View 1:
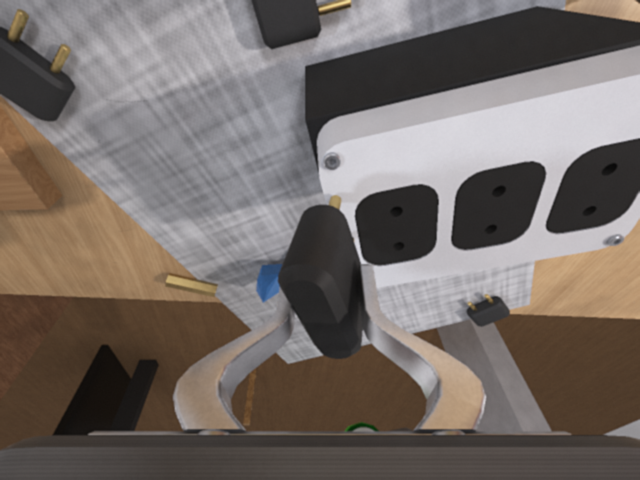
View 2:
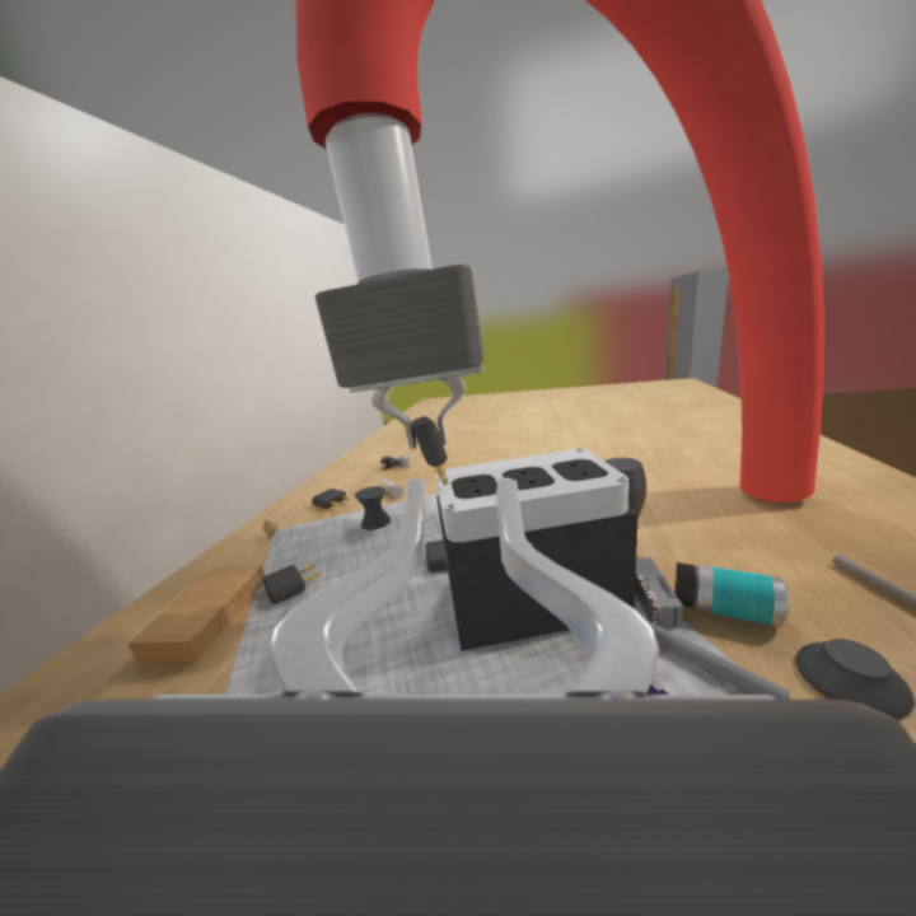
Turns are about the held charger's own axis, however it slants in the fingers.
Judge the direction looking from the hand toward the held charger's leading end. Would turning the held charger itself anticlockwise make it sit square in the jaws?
No

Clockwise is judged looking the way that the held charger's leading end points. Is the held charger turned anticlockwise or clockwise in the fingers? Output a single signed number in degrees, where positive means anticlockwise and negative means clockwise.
18
